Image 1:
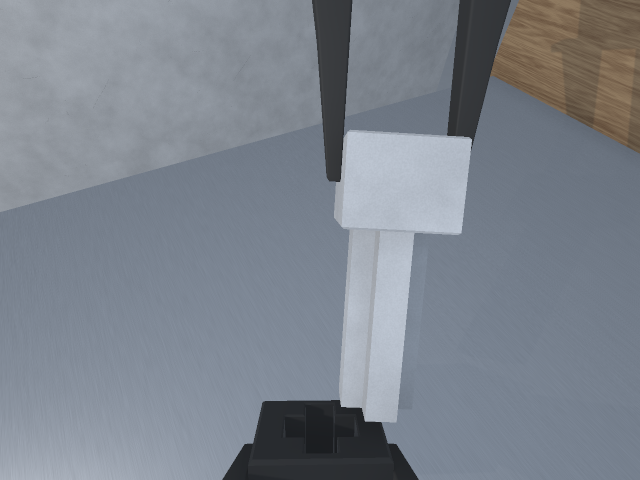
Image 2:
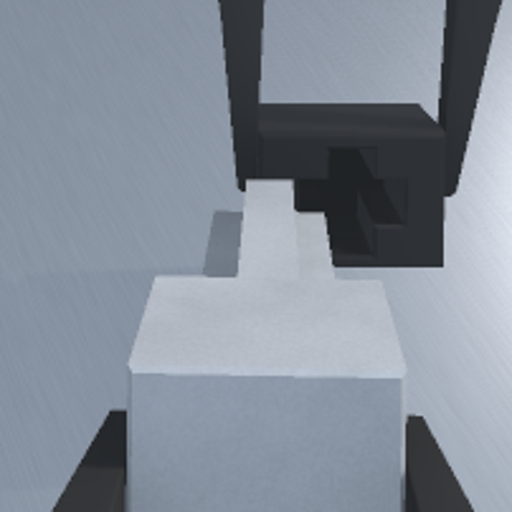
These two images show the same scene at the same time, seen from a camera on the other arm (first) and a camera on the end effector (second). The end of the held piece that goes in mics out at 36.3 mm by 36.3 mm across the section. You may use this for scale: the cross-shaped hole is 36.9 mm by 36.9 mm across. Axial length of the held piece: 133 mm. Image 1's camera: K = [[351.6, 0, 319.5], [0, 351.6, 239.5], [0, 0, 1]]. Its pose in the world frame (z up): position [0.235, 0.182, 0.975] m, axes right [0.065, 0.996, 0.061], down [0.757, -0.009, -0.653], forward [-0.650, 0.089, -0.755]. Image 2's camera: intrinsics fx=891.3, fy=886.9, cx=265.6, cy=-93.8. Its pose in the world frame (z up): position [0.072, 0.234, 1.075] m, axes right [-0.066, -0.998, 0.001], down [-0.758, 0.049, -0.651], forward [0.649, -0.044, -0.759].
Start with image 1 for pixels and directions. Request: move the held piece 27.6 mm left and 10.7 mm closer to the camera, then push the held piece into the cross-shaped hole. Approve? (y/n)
No. Tilt the held piece's rear end 3 degrees left, pivoting on its tip. Then make that move, and slide it straight in.
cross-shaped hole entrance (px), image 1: (320, 425)
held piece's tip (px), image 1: (374, 399)
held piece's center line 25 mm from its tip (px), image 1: (377, 354)
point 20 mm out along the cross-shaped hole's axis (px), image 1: (320, 388)
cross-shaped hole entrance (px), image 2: (351, 202)
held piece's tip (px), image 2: (268, 234)
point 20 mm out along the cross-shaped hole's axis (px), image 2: (360, 224)
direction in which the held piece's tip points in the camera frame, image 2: [0.01, -0.01, 1.00]
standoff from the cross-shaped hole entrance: 9.0 mm
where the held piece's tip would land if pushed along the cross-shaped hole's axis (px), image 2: (267, 224)
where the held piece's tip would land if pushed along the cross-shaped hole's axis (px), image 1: (373, 415)
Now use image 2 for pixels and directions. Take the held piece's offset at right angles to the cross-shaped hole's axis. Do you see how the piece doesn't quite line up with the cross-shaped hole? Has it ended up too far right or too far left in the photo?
It's ended up too far left.
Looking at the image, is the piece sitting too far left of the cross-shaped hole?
Yes
